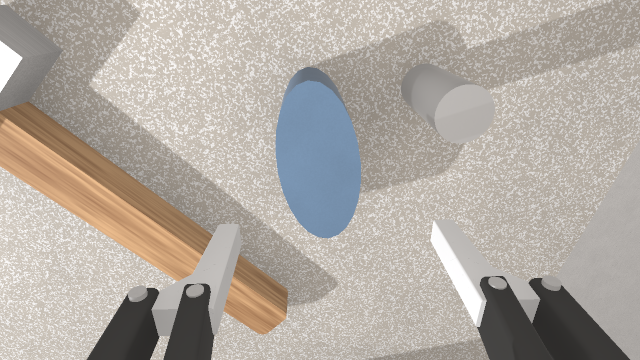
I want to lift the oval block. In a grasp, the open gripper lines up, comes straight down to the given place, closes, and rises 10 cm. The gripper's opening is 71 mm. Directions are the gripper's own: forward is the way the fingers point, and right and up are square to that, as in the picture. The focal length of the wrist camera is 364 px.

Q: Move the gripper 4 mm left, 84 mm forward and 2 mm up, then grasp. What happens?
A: It's held firmly, and lifts cleanly.
